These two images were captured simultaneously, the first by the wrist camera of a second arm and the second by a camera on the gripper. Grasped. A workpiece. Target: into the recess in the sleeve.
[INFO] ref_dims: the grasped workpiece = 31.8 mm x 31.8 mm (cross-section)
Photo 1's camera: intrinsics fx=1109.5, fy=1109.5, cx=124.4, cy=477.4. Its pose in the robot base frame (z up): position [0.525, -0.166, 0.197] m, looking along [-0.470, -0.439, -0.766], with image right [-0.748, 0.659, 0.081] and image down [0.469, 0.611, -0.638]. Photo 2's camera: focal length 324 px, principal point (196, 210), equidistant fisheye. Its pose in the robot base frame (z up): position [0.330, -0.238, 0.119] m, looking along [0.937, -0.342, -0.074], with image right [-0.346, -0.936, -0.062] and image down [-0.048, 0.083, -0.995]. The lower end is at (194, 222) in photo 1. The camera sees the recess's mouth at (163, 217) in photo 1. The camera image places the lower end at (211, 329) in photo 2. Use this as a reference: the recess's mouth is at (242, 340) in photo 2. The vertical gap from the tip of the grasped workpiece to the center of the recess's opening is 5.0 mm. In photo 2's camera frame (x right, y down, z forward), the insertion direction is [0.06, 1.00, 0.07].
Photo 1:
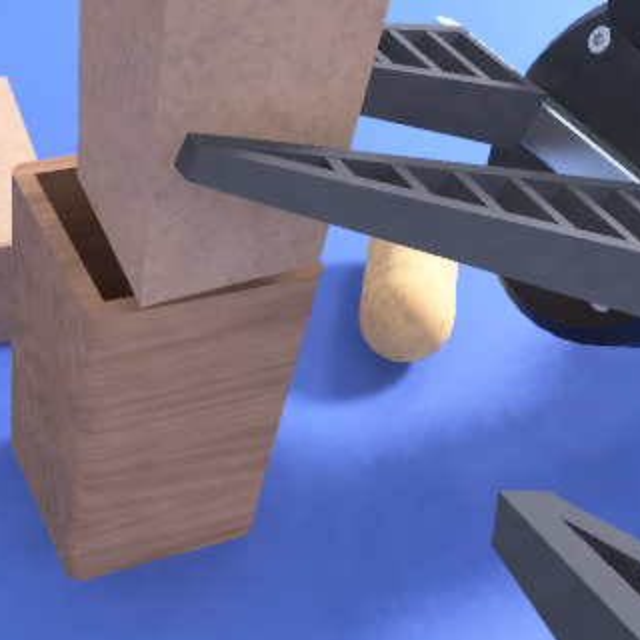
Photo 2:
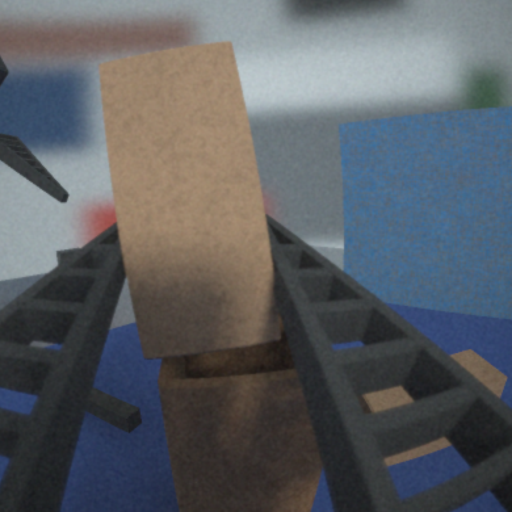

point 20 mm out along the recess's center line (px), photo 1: (176, 118)
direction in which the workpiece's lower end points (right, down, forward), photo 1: [-0.04, 0.54, 0.84]
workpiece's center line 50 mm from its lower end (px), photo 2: (181, 146)
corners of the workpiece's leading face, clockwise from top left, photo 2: (163, 319), (256, 304), (277, 340), (148, 359)
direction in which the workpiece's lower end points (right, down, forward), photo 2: [0.16, 0.99, 0.00]
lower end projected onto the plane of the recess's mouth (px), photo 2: (211, 345)
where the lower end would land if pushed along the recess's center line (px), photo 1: (191, 245)
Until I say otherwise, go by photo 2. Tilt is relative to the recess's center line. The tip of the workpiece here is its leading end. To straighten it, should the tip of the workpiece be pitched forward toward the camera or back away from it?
The tip should be pitched back away from the camera.
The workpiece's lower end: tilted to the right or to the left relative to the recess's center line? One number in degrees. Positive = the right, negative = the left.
+6
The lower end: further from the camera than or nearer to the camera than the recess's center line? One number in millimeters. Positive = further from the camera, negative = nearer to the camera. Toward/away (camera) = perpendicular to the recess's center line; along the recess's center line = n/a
-2
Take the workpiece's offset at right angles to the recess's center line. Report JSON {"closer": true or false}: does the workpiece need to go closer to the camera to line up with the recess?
{"closer": false}
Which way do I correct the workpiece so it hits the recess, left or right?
right
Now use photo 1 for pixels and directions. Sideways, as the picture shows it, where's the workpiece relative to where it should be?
Too far right
